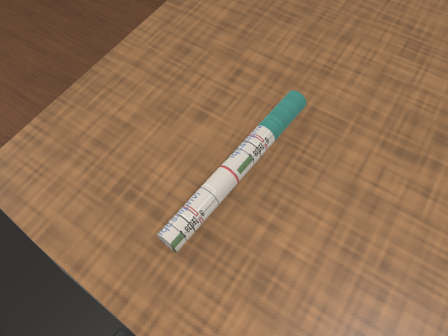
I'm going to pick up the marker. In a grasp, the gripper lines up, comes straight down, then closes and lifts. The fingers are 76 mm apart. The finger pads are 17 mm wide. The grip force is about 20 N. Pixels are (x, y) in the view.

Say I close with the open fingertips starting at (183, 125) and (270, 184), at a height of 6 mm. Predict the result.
It's held firmly, and lifts cleanly.
